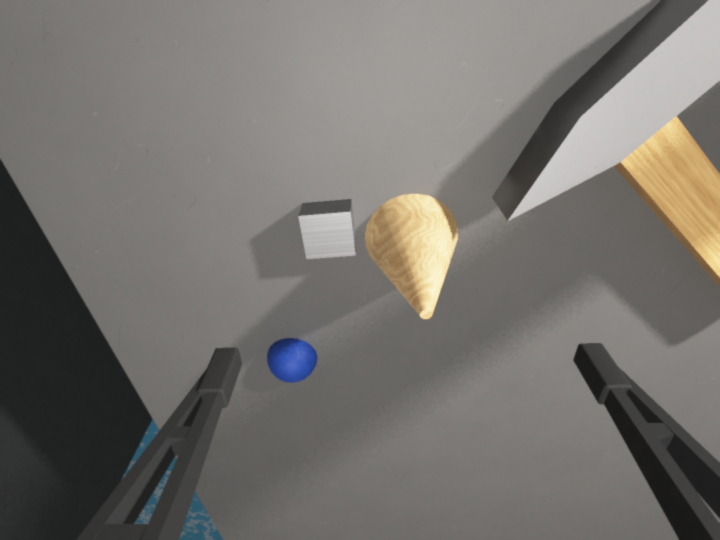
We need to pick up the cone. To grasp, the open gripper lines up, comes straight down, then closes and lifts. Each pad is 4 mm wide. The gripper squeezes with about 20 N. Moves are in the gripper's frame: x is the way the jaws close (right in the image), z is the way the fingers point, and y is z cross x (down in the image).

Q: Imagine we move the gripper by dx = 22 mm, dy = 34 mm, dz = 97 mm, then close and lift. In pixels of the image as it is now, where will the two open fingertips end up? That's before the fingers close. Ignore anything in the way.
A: (339, 272) and (522, 269)

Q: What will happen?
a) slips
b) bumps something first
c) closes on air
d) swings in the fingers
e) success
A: e

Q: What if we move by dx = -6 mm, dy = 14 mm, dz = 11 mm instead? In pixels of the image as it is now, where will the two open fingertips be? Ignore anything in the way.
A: (238, 362) and (530, 358)

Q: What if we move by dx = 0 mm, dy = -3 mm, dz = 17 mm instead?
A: (252, 309) and (554, 305)
